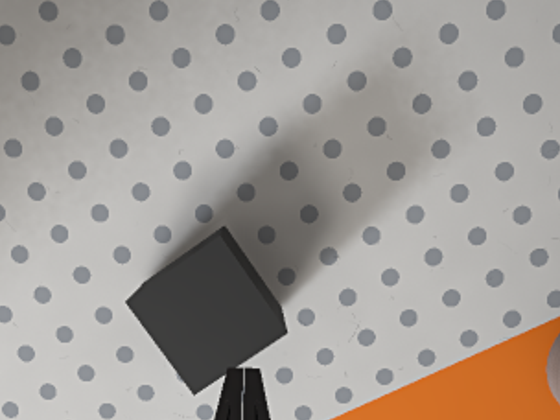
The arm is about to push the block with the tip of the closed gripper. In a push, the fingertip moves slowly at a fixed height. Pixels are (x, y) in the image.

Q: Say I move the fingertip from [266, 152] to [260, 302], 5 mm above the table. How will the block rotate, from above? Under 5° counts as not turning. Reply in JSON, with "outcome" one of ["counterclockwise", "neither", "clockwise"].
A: {"outcome": "clockwise"}
